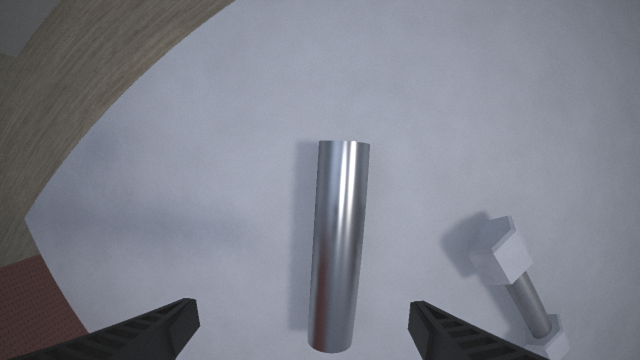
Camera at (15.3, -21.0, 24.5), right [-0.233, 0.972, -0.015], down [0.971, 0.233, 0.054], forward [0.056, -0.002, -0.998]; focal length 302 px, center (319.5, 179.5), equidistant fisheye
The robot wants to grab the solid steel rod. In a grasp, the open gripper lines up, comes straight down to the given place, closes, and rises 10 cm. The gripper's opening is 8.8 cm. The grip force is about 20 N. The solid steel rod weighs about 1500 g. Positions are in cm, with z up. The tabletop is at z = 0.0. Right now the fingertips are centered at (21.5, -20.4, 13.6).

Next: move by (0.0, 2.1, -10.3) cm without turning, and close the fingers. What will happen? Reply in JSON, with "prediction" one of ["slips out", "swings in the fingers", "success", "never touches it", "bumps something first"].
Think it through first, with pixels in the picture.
Open fingertips: (279, 255) and (398, 253)
Their height above the table: 3.3 cm
Way in: clear.
The fingers overlap it by 0.5 cm from their tips.
They meet a corner or a slope.
That's too steep for friction to hold.
Answer: {"prediction": "slips out"}
